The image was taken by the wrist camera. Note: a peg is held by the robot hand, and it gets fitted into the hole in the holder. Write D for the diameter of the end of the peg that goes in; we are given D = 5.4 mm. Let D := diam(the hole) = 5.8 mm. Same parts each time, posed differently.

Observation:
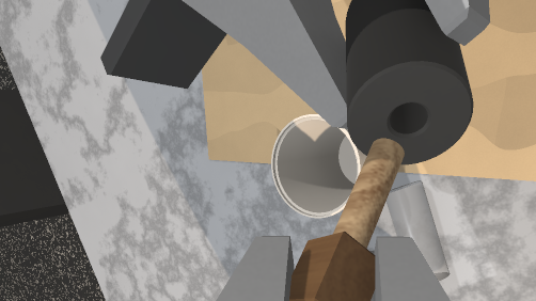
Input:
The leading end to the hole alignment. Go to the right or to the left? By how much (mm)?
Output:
Right, 3.6 mm
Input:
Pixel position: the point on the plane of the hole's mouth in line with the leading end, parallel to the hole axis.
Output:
(387, 140)
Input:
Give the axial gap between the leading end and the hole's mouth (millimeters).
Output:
2.4 mm

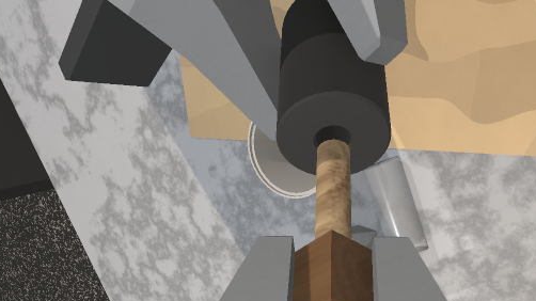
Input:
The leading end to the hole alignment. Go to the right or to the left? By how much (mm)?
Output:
0.0 mm
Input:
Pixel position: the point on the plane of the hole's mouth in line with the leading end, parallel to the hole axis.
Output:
(333, 140)
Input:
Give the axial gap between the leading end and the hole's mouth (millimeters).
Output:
2.4 mm

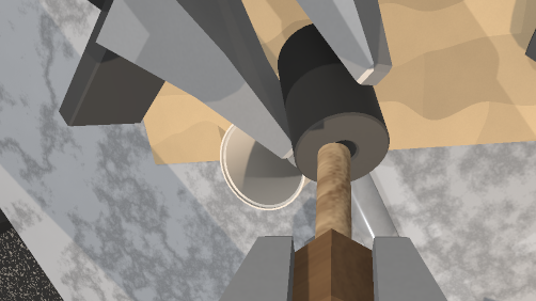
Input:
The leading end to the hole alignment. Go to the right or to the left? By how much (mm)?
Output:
Right, 1.5 mm
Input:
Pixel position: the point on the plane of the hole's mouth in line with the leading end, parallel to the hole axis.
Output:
(323, 112)
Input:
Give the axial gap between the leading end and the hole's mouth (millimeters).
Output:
10.0 mm

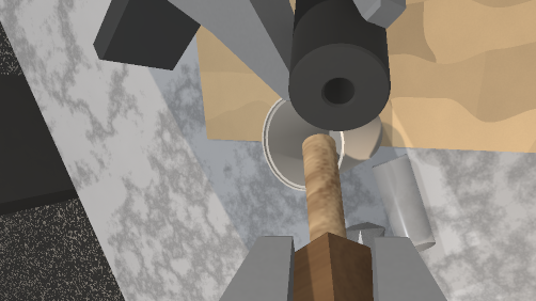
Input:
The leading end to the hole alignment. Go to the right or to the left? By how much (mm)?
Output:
Right, 3.3 mm
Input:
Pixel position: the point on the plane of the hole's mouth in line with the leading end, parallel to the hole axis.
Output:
(321, 75)
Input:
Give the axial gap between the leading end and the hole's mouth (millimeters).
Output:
17.4 mm

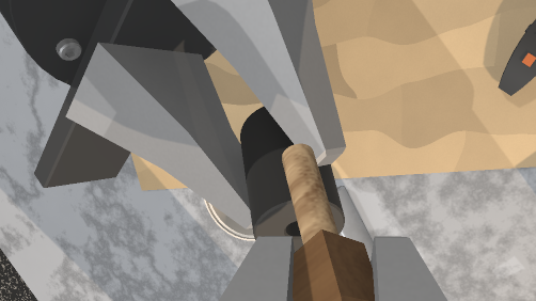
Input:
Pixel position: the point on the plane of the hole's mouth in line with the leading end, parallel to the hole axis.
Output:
(297, 155)
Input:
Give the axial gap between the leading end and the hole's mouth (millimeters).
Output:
0.3 mm
